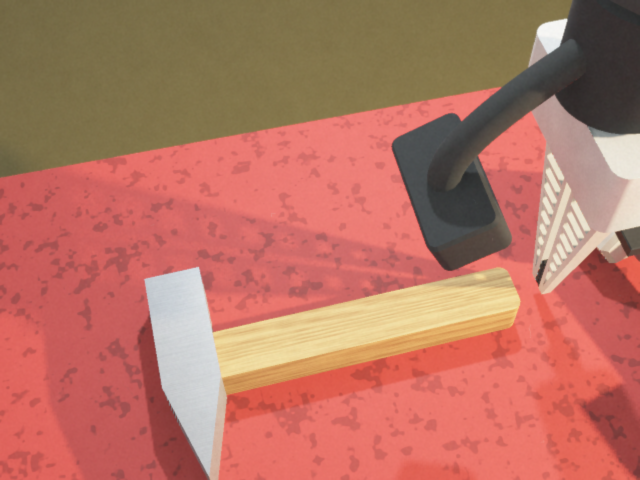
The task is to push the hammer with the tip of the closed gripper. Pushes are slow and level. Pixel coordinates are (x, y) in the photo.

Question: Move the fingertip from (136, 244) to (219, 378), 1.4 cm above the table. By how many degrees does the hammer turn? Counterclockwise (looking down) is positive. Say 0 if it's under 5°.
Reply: 0
